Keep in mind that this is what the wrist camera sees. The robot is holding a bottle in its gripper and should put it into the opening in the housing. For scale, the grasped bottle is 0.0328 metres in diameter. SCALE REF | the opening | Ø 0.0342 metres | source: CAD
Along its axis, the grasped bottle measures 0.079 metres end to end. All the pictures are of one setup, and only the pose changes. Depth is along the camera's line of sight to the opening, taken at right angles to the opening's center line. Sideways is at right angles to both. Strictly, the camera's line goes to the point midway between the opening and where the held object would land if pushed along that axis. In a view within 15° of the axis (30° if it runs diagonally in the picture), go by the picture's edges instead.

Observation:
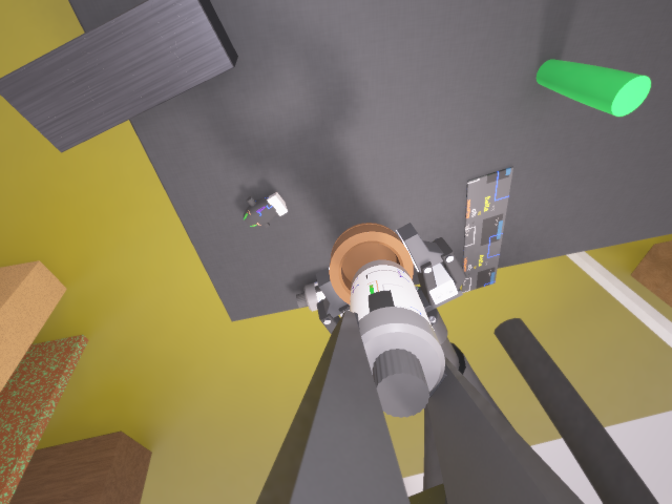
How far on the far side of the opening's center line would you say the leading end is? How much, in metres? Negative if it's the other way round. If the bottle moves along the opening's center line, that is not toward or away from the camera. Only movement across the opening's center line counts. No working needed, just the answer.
+0.006
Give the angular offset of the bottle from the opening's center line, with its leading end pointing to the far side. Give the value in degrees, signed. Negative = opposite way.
+1.0
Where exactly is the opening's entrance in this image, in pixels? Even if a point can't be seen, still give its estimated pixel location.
(371, 272)
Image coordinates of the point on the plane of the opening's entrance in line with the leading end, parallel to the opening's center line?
(379, 279)

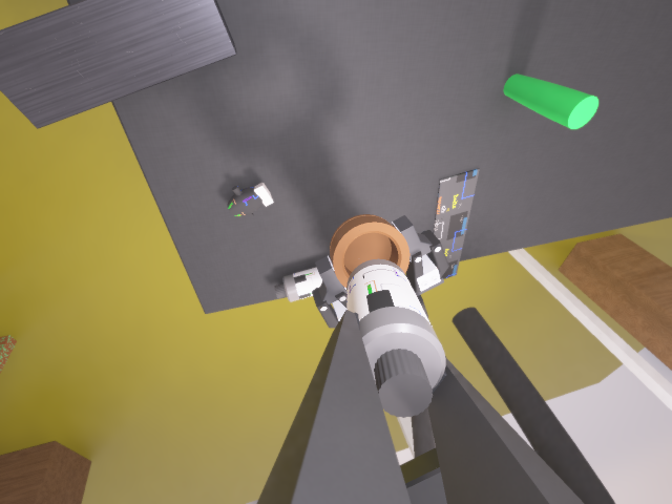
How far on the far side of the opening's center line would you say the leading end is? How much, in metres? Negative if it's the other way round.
+0.004
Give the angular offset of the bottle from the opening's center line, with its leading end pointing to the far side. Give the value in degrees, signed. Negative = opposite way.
+4.8
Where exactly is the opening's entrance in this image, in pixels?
(371, 260)
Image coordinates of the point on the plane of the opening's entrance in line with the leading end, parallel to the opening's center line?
(367, 269)

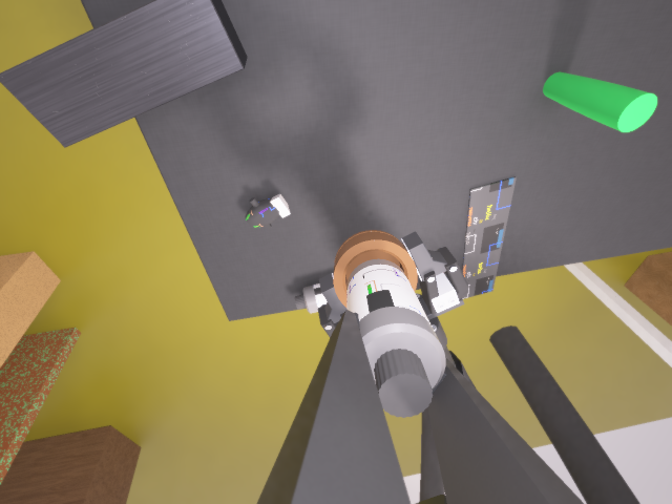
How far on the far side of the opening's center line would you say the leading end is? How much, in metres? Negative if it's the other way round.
0.000
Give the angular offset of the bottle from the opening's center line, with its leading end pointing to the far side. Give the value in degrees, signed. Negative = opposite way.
0.0
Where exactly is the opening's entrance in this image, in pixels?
(375, 280)
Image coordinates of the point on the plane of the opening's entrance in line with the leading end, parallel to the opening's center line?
(375, 280)

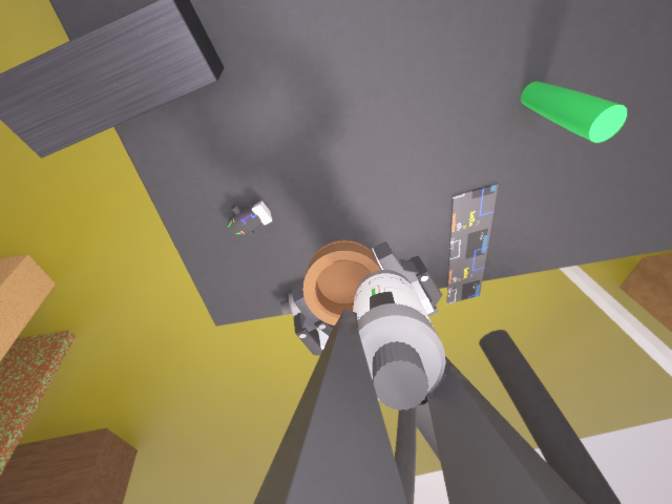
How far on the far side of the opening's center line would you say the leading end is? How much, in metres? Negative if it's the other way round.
+0.004
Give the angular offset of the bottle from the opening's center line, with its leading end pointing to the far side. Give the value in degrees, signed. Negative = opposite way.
+7.7
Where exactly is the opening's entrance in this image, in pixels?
(344, 290)
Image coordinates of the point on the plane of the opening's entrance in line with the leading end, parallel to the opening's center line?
(382, 291)

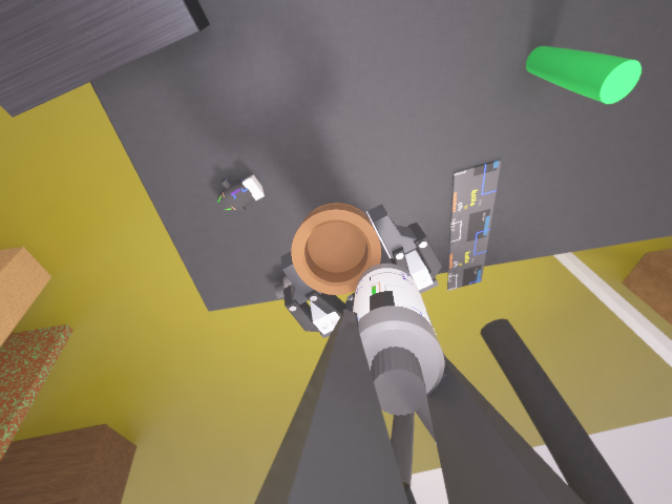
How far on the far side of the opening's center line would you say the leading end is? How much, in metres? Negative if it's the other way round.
+0.025
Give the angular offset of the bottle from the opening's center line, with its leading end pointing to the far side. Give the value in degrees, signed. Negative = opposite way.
+3.5
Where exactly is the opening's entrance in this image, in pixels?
(336, 254)
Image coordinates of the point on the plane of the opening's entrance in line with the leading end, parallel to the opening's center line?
(385, 289)

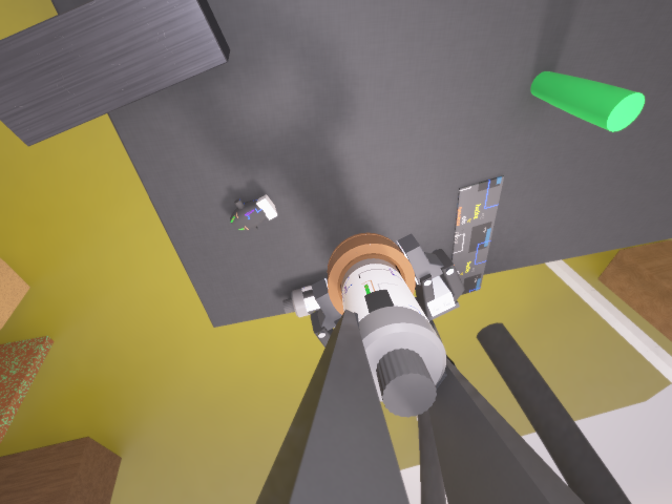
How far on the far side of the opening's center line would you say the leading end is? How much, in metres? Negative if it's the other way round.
0.000
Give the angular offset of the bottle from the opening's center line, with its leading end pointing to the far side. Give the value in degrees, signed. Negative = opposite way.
0.0
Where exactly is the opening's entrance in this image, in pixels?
(371, 285)
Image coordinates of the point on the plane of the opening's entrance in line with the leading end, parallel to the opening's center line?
(371, 285)

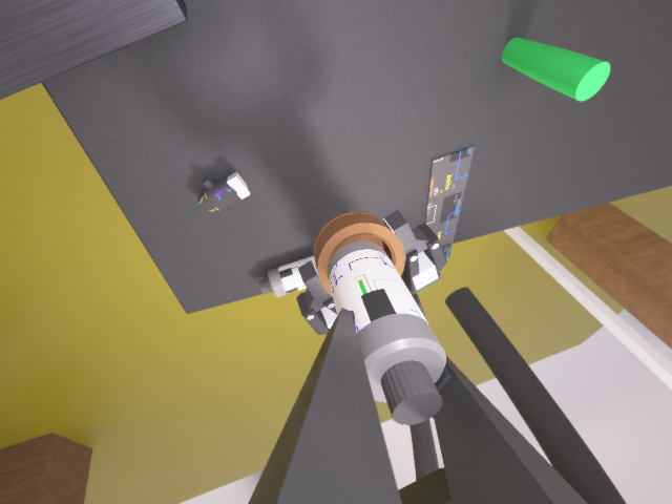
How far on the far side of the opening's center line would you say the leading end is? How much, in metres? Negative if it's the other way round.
-0.002
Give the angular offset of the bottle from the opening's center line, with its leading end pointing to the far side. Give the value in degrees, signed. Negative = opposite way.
-8.2
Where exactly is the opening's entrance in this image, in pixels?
(362, 265)
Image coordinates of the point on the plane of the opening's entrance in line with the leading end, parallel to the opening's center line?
(356, 264)

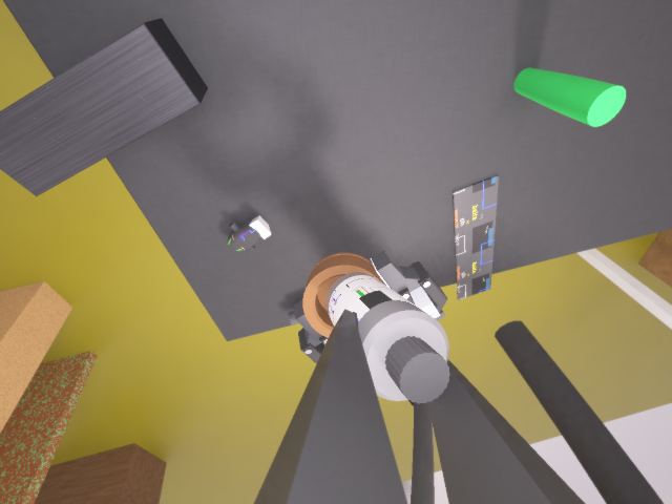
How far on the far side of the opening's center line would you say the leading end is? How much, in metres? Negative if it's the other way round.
-0.004
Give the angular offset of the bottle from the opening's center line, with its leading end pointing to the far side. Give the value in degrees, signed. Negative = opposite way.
+9.0
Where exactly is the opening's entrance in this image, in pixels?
(345, 304)
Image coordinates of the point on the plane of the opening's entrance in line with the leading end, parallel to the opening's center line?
(354, 297)
